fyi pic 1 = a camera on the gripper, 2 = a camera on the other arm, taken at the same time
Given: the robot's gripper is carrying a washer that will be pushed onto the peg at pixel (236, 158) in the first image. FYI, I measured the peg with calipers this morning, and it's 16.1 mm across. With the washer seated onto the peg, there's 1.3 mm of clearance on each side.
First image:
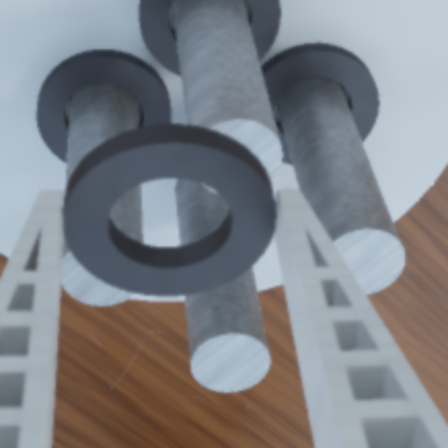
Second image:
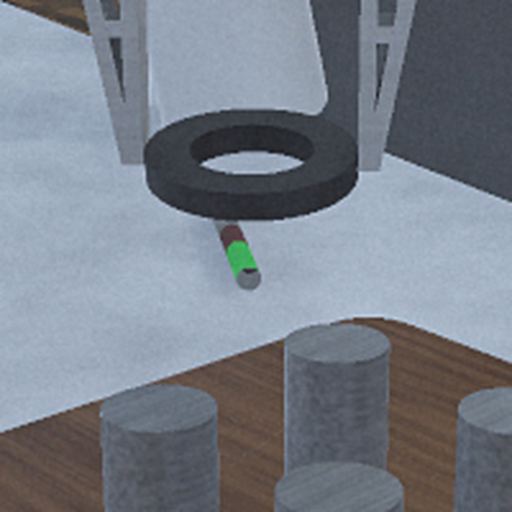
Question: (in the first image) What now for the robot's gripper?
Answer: Tilt the washer's back end 7.6° nearer to the camera, pivoting on its leading end. Shift the washer 12 mm to the right and 9 mm further from the camera. Then push it straight on.
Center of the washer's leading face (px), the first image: [169, 203]
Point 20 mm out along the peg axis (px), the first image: [249, 227]
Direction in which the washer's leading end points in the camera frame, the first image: [-0.05, -0.64, 0.76]
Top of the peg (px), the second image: [337, 342]
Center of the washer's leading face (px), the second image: [252, 177]
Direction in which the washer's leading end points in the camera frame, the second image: [-0.02, 0.86, 0.50]
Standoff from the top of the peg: 24 mm
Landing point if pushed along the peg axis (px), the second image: [253, 323]
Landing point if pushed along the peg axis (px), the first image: [162, 123]
